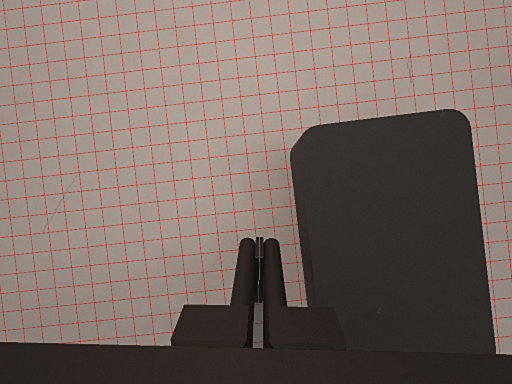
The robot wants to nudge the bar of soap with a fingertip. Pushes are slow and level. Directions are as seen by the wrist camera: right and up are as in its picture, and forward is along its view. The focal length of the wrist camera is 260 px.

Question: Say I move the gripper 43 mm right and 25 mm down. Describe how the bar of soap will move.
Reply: It slides, and turns counterclockwise by about 30° (seen from above).
